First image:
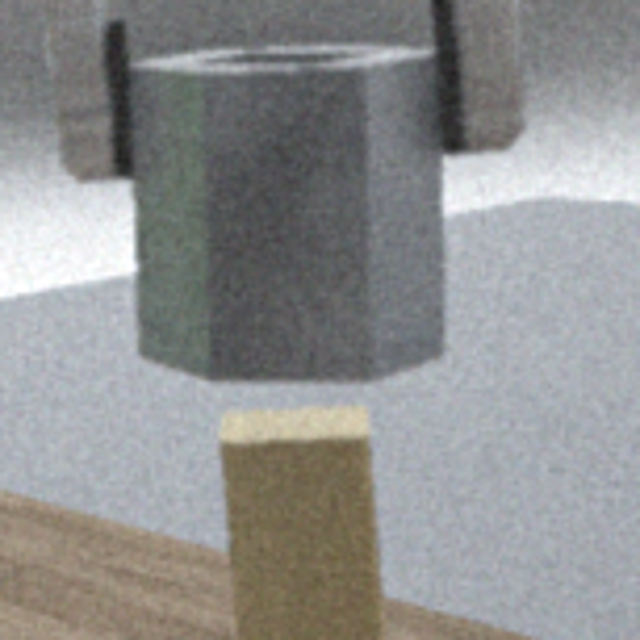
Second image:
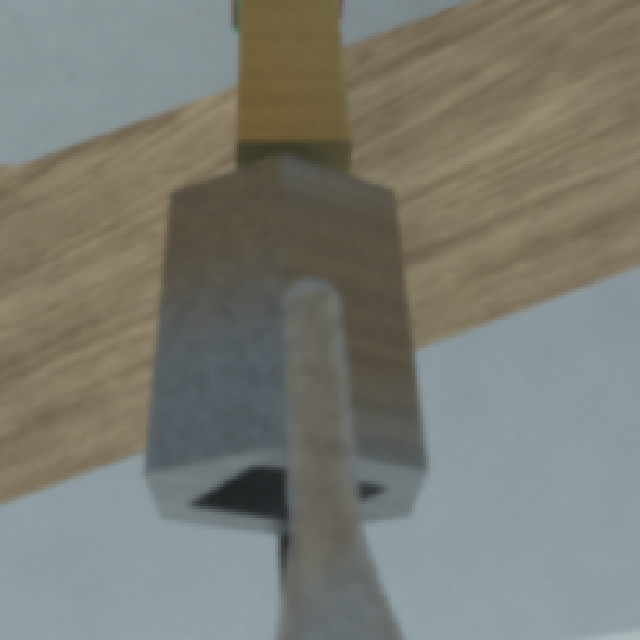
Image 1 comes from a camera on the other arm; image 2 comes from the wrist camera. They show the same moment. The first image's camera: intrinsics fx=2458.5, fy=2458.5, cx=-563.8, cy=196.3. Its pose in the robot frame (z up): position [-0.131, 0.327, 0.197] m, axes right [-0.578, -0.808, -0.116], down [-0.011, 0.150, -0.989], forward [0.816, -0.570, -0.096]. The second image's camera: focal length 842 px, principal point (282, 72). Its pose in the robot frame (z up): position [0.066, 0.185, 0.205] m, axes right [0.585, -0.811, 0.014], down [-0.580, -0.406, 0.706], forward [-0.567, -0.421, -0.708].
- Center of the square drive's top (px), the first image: (294, 423)
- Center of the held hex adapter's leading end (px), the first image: (289, 358)
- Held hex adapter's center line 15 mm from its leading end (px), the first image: (285, 193)
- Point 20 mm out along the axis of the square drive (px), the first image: (275, 206)
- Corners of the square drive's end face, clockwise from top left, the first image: (223, 412), (367, 405), (370, 436), (218, 442)
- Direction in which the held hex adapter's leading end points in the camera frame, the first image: [0.07, 0.99, 0.12]
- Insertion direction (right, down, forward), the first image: [0.12, 0.99, 0.10]
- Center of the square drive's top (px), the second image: (292, 176)
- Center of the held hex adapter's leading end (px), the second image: (282, 223)
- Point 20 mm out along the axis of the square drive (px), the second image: (297, 342)
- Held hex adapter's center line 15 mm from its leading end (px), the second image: (284, 359)
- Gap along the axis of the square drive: 6 mm
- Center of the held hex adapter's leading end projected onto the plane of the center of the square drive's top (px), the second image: (281, 177)
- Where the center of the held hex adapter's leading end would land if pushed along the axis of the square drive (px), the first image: (295, 426)
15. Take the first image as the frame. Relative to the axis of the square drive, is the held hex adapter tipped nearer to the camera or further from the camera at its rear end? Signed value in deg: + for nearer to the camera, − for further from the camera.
0
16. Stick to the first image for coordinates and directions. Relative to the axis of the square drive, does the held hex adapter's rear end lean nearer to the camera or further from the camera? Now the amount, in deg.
0°
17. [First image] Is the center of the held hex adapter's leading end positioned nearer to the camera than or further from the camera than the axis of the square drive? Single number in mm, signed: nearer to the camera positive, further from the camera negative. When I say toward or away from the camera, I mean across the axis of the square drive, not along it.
1
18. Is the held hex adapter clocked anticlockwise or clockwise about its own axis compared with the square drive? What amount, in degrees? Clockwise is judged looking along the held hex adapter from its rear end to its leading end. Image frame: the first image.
Clockwise, 29°
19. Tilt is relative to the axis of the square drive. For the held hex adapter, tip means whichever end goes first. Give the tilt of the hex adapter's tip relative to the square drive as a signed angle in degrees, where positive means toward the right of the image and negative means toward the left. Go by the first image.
-3°
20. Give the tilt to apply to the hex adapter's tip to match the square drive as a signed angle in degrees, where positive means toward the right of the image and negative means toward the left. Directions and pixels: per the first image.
+3°
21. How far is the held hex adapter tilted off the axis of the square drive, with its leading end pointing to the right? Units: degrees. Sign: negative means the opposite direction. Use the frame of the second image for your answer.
0
